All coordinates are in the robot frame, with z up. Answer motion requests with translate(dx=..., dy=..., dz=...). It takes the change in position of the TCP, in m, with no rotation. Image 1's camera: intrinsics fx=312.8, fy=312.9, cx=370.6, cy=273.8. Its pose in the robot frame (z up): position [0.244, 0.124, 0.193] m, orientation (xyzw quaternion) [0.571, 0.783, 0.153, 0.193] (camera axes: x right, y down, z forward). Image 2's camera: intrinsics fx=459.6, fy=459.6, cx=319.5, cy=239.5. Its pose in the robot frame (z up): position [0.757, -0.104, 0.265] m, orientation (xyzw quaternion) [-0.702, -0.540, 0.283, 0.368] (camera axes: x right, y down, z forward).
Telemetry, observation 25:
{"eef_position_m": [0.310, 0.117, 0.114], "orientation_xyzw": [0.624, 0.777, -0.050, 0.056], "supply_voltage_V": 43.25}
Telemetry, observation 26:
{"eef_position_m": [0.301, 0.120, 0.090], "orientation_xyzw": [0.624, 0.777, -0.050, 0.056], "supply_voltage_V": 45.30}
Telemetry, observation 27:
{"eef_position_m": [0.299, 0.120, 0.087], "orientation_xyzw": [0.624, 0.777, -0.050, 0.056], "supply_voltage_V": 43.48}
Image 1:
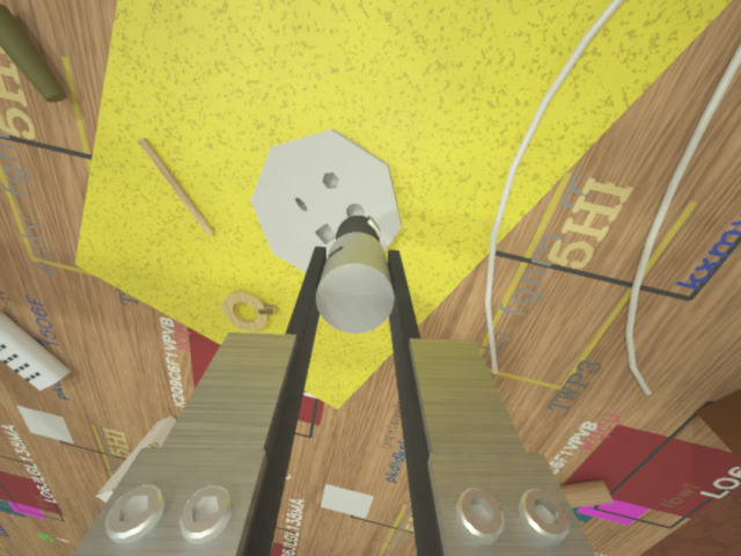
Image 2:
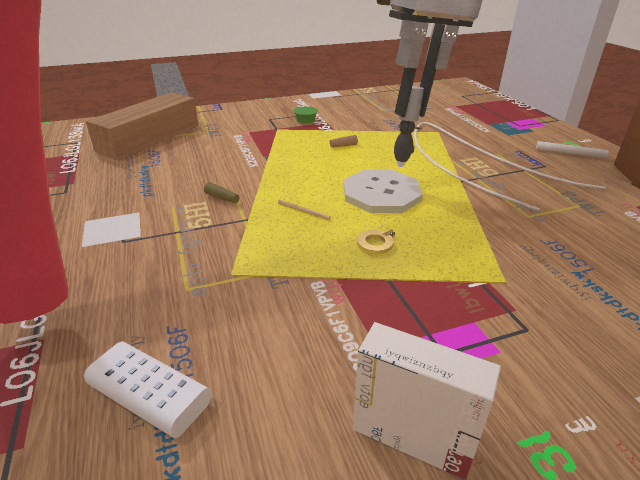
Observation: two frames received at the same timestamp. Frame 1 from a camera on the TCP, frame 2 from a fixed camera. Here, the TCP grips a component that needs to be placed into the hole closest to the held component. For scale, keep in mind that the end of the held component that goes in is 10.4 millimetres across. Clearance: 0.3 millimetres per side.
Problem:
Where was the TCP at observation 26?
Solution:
[0.301, 0.120, 0.090]
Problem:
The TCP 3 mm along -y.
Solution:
translate(dx=0.000, dy=-0.003, dz=0.000)
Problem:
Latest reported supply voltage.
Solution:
43.48 V
